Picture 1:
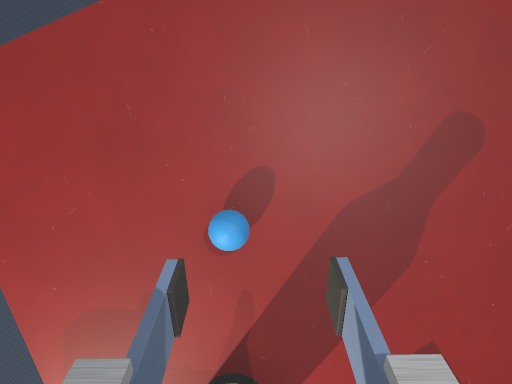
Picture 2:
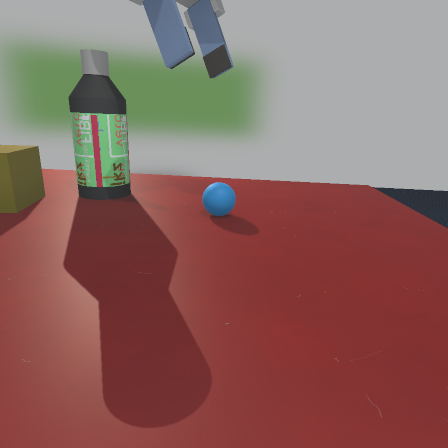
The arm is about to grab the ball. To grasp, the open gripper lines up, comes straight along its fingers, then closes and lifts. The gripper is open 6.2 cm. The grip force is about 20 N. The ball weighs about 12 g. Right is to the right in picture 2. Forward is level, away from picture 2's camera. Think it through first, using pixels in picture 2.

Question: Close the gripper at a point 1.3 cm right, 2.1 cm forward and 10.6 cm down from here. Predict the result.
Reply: Open fingertips: (200, 191) and (228, 181)
Their height above the table: 2.9 cm
Way in: clear.
The fingers overlap it by 0.3 cm from their tips.
They meet a corner or a slope.
That's too steep for friction to hold.
Answer: It slips out of the fingers as they lift.
